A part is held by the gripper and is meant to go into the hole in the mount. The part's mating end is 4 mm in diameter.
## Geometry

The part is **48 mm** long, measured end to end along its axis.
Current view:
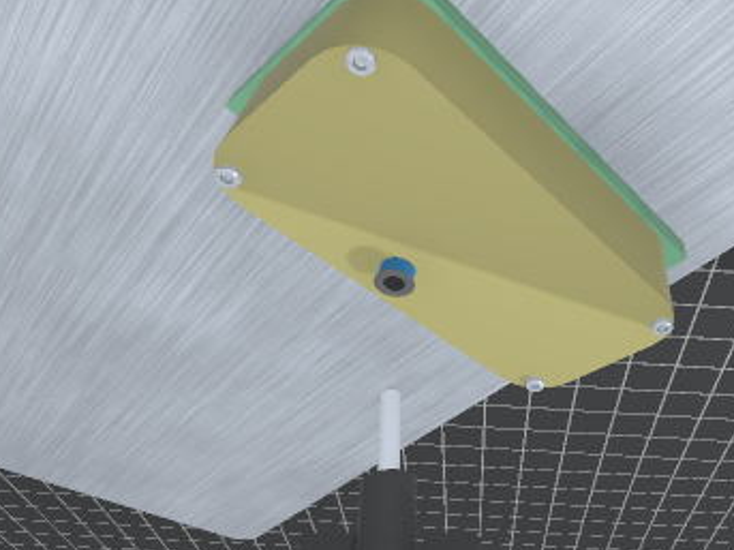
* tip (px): (390, 391)
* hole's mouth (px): (394, 283)
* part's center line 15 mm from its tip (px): (389, 464)
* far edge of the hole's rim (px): (392, 290)

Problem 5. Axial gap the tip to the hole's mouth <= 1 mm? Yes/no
no
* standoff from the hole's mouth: 18.8 mm
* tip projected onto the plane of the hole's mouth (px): (407, 318)
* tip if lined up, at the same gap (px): (375, 357)
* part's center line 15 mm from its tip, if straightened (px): (375, 462)

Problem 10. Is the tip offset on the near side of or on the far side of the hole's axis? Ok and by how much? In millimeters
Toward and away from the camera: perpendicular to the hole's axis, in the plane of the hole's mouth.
far side, 11.1 mm

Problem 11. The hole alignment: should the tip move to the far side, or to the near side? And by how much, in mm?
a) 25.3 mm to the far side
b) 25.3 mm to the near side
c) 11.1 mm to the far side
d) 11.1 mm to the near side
d
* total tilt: 10 degrees
